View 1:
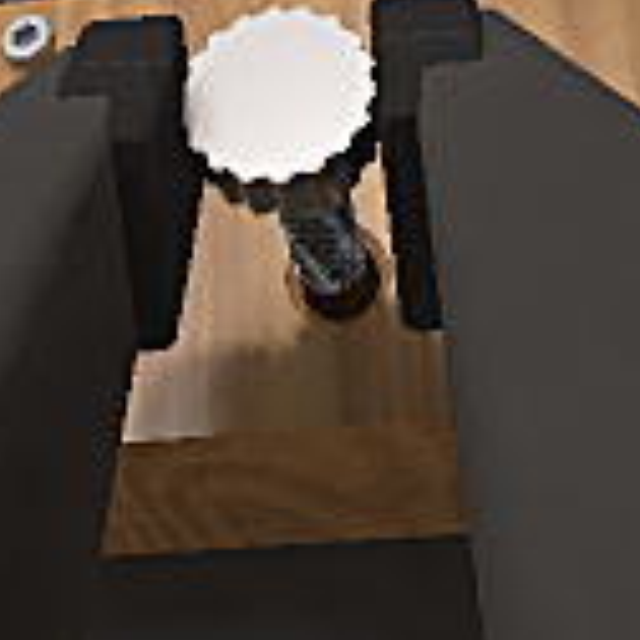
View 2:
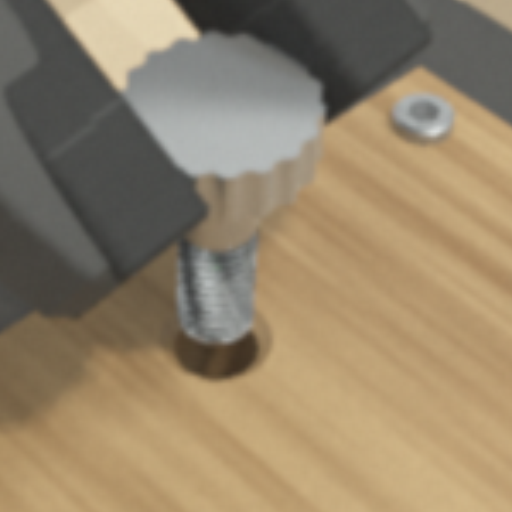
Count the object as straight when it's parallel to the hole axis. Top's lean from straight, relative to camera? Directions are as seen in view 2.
2° toward the camera.

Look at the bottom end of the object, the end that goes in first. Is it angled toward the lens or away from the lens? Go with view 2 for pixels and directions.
away

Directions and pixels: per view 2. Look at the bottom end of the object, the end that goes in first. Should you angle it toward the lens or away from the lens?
toward
